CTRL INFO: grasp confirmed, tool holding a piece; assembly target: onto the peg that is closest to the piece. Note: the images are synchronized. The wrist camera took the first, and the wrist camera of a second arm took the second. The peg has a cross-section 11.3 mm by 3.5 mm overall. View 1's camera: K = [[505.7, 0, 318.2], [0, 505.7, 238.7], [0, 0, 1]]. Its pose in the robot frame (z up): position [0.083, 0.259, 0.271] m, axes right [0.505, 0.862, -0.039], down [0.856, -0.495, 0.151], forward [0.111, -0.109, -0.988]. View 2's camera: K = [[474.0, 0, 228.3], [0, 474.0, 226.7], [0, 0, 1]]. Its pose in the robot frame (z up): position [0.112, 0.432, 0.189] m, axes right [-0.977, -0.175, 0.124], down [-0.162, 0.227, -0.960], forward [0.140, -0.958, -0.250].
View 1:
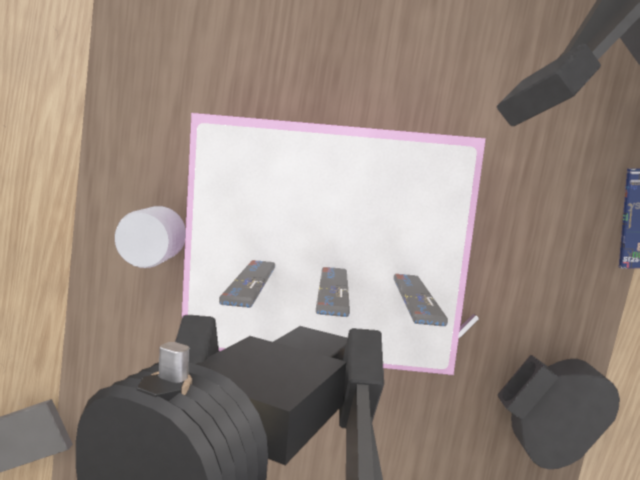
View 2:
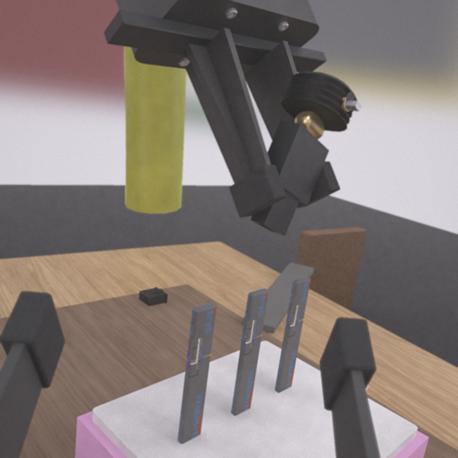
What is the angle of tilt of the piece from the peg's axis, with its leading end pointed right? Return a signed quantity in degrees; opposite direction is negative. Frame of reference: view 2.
-14

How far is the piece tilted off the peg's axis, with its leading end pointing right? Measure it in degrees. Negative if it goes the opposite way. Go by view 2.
-14

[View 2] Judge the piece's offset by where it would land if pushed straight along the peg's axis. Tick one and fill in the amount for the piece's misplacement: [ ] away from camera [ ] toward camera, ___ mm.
Away from camera, 2.3 mm

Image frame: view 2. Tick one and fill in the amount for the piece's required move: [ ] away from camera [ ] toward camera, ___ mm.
Toward camera, 2.3 mm

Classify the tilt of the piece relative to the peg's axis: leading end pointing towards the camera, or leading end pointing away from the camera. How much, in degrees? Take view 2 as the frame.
Towards, 20 degrees

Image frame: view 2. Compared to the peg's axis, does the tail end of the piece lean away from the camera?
Yes
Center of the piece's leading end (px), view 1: (324, 347)
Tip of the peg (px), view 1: (332, 311)
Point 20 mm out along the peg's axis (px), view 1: (331, 331)
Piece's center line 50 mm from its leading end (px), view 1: (209, 431)
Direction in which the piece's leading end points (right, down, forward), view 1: [0.44, -0.12, 0.89]
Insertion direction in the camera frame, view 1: [0.04, -0.15, 0.99]
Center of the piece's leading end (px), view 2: (267, 228)
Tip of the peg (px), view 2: (258, 290)
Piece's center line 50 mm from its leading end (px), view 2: (310, 124)
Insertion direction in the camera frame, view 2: [-0.12, 0.96, 0.25]
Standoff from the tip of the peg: 28.5 mm
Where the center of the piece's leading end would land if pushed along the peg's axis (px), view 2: (258, 288)
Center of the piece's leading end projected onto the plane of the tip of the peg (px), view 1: (327, 315)

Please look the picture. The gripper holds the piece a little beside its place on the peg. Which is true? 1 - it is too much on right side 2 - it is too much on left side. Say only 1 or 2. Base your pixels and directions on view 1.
2
